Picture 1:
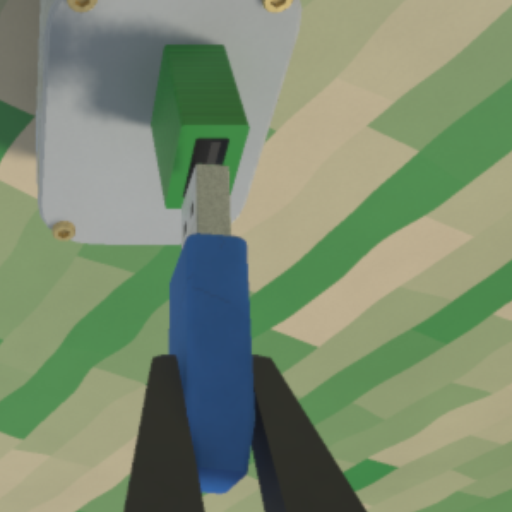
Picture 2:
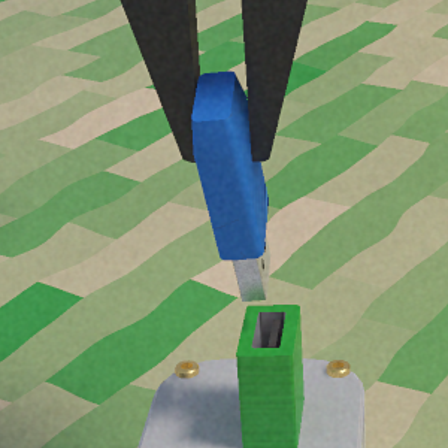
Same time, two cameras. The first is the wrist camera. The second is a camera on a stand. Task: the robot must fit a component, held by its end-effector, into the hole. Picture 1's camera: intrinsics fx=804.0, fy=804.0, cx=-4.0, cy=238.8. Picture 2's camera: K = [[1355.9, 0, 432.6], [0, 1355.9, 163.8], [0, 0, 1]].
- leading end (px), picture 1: (204,186)
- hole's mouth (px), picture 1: (205,169)
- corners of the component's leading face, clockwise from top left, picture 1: (195,162), (229,164), (211,208), (181,206)
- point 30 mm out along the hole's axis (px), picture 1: (242,326)
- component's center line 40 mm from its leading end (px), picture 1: (209,468)
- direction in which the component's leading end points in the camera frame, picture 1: [0.10, -0.88, 0.46]
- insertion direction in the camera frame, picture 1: [0.02, -0.74, 0.68]
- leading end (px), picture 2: (256,278)
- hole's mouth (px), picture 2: (269,329)
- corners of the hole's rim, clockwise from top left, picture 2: (258,311), (286,311), (279,348), (251,348)
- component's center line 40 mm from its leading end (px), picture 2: (215,103)
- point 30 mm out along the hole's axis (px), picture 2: (260,180)
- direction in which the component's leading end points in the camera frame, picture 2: [0.09, 0.77, 0.63]
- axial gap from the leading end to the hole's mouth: 8.3 mm
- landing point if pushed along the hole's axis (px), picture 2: (259,317)
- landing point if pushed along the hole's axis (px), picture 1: (195,148)
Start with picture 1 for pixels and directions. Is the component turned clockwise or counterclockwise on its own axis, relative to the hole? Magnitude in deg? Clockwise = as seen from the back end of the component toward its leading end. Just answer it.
counterclockwise, 1°
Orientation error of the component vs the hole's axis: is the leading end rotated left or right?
right
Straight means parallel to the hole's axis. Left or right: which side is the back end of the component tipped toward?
Left
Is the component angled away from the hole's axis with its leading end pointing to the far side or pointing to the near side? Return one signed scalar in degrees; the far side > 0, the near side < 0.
-12
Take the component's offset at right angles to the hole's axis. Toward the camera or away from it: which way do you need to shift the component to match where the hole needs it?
Away
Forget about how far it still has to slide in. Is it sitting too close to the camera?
Yes
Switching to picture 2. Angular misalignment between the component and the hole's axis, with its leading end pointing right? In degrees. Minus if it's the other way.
+7
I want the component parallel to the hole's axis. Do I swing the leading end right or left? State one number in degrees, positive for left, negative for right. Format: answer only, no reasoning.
+7
